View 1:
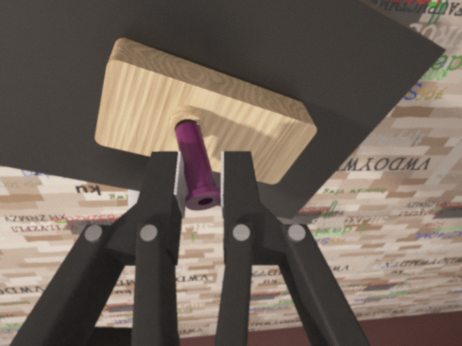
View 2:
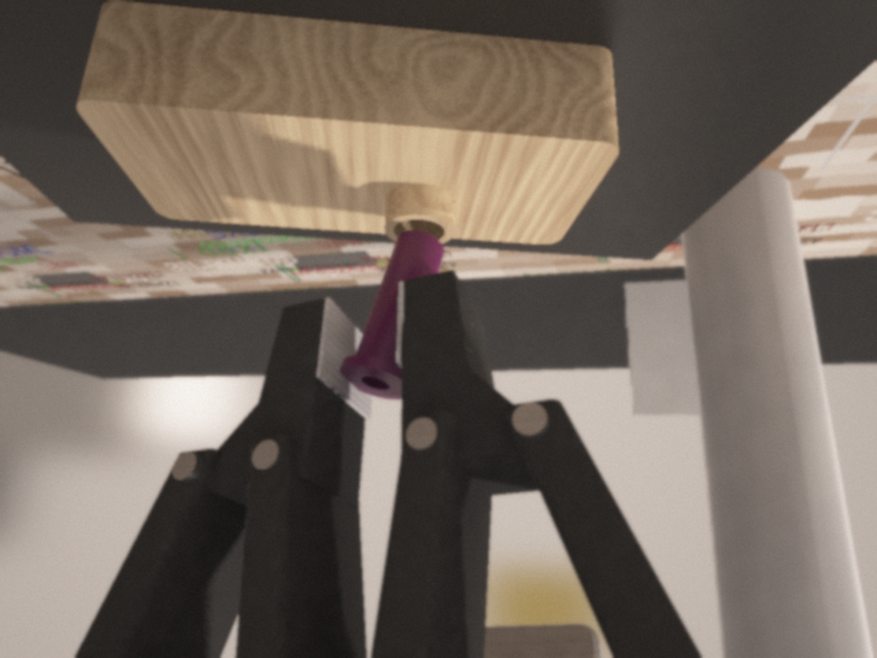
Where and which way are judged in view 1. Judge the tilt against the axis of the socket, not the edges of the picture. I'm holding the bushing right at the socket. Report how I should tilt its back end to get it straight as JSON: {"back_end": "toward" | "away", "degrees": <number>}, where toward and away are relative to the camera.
{"back_end": "toward", "degrees": 14}
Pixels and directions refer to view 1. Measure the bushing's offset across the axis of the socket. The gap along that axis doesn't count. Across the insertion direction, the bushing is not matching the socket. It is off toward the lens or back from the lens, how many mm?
Toward the lens, 1.3 mm.
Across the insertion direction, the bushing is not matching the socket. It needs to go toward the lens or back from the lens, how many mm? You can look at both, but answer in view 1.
Back from the lens, 1.3 mm.
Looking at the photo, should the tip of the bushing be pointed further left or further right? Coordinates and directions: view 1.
It should be pointed further right.
